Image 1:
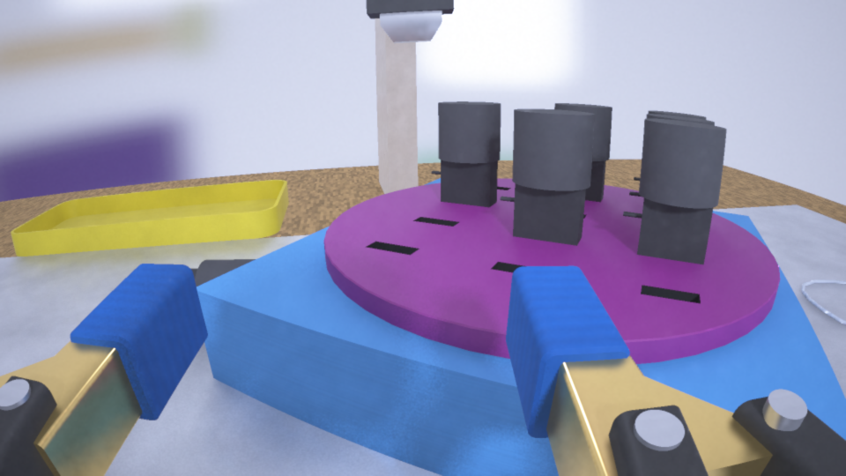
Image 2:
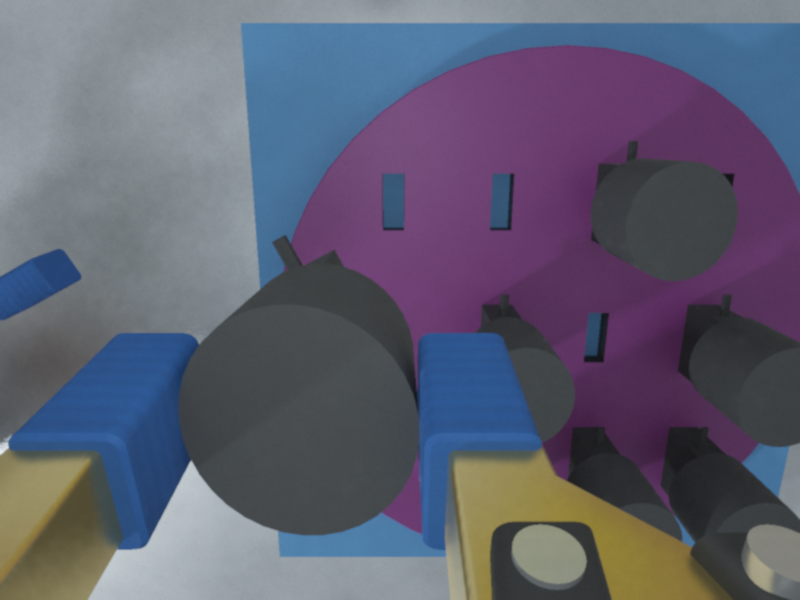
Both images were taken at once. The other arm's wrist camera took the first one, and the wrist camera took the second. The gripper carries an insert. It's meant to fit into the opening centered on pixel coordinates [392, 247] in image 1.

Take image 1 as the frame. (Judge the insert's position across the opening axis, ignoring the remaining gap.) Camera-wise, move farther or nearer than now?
Farther
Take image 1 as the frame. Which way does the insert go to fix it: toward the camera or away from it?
Away from the camera, 15 mm.
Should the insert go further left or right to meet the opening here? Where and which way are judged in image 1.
left
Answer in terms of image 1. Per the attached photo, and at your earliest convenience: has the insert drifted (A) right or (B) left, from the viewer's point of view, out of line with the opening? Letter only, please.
A
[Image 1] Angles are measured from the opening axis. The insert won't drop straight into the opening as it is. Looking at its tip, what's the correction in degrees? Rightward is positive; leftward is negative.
-2°
